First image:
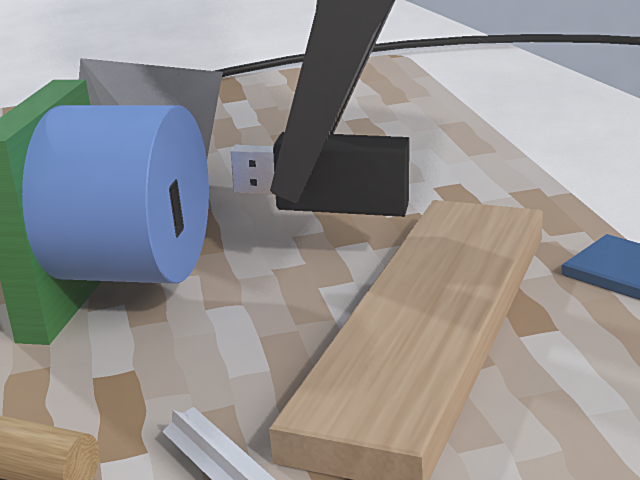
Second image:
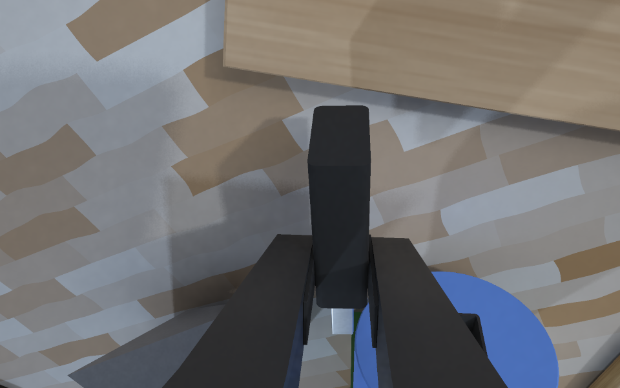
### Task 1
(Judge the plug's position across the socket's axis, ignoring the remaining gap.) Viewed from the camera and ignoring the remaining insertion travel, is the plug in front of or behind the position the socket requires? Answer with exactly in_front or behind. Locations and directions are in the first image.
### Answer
behind
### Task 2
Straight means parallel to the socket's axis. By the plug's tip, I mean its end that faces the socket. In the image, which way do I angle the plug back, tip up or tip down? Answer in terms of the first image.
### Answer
Tip down
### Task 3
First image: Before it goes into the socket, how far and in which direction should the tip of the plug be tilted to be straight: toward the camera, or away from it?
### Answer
2° away from the camera
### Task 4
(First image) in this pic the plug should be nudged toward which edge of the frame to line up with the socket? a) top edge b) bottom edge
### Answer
b
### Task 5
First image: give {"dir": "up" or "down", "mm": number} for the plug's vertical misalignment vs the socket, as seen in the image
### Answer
{"dir": "up", "mm": 10}
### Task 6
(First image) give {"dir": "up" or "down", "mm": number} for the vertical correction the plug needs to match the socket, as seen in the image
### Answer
{"dir": "down", "mm": 10}
